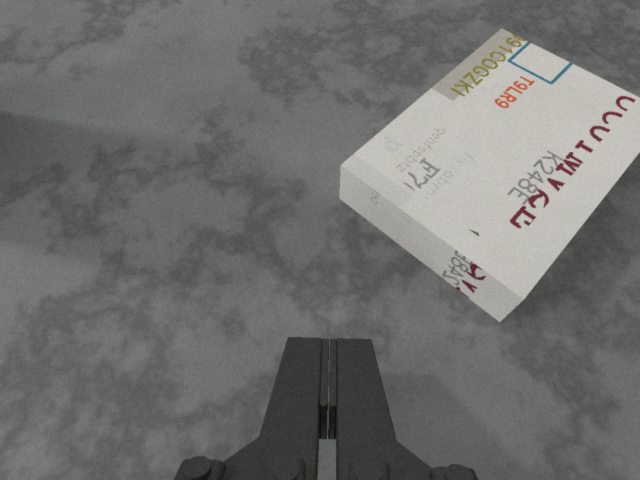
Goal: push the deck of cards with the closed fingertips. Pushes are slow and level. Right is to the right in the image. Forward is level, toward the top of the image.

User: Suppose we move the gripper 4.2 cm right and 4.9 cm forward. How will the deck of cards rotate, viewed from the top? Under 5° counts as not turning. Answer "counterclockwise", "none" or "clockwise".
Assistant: none
